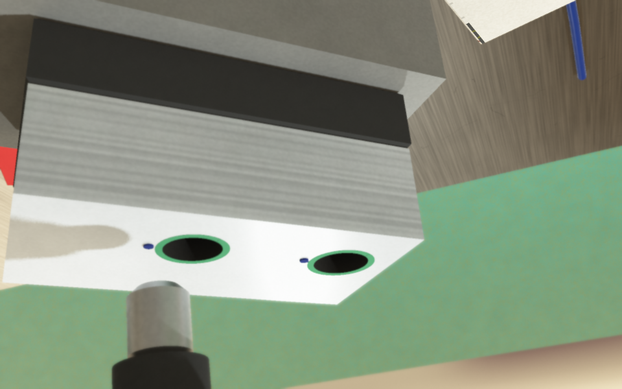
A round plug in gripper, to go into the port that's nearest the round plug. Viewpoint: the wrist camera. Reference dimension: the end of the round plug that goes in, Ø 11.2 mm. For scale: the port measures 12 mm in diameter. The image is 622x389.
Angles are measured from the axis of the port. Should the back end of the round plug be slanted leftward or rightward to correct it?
It should be slanted leftward.
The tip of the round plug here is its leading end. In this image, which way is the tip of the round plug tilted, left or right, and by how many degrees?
Left, 4 degrees
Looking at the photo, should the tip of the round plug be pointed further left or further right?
It should be pointed further right.
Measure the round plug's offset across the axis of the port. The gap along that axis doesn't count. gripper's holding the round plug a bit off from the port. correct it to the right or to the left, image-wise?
to the right
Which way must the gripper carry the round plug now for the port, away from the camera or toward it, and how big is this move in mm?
Away from the camera, 7.4 mm.
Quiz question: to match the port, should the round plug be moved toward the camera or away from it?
Away from it
